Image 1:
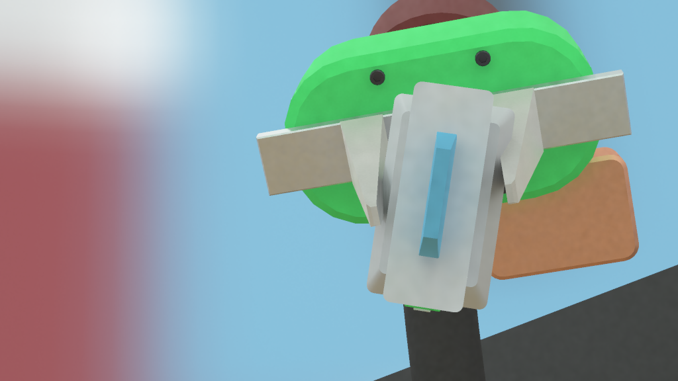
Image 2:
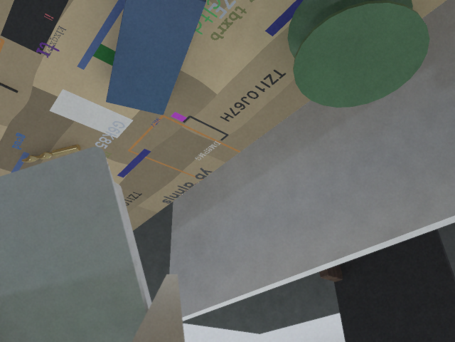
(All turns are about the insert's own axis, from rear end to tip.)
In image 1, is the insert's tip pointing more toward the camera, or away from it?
toward

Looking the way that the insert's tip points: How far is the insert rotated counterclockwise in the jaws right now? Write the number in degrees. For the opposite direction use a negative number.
17.8

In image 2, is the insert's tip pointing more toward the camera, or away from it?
away
